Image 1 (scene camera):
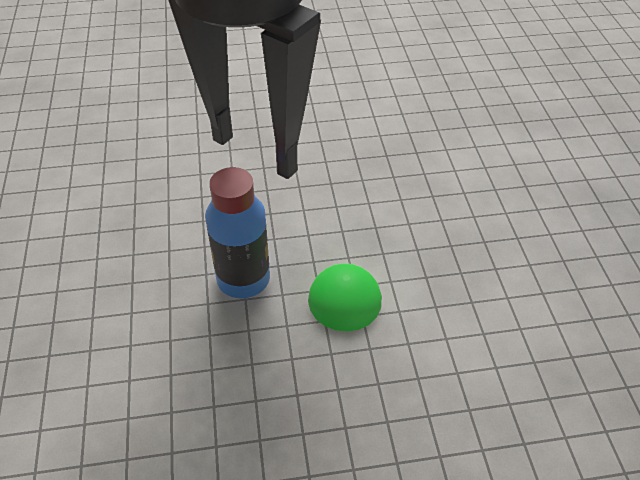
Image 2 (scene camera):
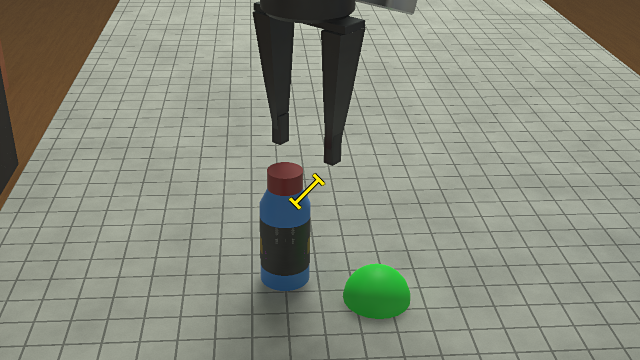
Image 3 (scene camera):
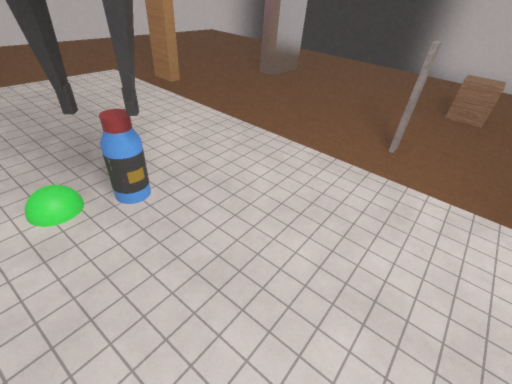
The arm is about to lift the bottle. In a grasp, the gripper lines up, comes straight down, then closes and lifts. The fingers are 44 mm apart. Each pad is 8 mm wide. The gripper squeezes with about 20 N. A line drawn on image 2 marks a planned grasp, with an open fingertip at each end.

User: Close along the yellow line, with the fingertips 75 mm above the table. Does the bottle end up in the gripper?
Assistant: No
